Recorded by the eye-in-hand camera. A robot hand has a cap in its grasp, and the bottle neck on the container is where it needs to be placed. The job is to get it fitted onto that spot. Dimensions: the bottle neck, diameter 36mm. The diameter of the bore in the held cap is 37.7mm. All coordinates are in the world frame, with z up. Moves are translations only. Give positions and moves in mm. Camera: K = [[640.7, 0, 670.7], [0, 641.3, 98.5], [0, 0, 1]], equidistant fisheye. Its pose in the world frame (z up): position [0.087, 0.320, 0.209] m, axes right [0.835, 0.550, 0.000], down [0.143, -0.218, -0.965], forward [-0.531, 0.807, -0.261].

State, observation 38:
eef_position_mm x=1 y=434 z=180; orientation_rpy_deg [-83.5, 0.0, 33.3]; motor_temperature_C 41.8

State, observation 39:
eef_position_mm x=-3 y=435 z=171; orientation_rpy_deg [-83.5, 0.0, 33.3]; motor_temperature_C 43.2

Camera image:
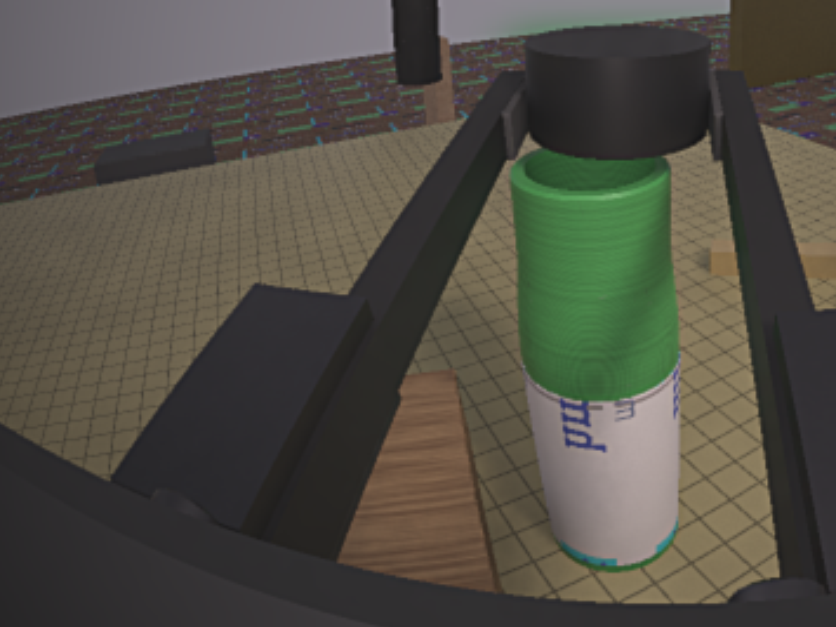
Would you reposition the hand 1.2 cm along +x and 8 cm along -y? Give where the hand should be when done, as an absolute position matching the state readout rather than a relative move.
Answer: x=9 y=355 z=171
